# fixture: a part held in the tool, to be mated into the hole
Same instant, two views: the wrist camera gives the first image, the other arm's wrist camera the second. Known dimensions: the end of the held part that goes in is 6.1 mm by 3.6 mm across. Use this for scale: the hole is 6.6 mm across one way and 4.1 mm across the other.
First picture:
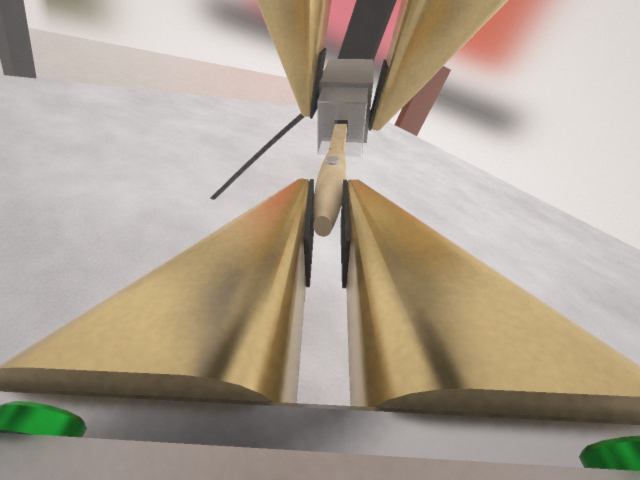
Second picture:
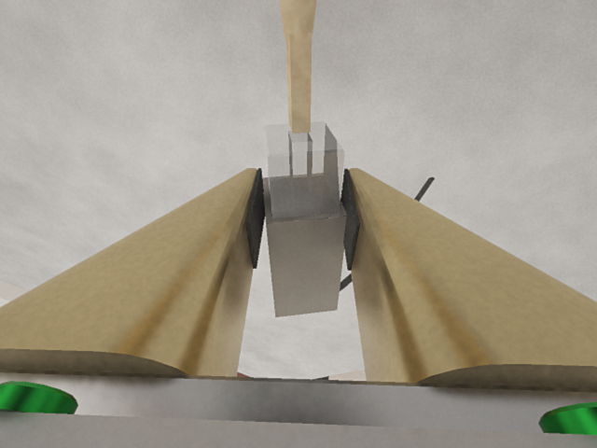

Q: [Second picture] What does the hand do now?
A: It's lined up and straight, so slide it straight in.
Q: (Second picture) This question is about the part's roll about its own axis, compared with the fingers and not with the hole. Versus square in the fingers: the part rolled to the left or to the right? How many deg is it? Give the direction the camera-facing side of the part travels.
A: 0.0°
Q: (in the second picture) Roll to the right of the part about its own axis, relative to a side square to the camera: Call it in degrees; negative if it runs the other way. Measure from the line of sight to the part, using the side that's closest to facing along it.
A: 7.8
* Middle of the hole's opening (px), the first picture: (340, 130)
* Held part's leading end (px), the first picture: (340, 133)
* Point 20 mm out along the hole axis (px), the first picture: (334, 162)
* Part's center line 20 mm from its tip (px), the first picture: (334, 166)
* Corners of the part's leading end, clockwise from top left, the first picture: (335, 123), (347, 123), (346, 143), (334, 143)
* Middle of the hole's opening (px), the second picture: (299, 135)
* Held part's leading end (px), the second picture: (299, 128)
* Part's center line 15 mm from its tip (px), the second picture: (298, 40)
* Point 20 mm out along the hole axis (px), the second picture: (298, 15)
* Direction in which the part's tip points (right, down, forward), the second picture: [0.03, 0.80, 0.60]
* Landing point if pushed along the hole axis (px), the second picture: (299, 135)
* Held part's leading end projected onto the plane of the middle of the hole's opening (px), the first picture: (341, 131)
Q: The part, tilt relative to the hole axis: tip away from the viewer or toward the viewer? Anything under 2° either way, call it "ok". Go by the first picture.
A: ok
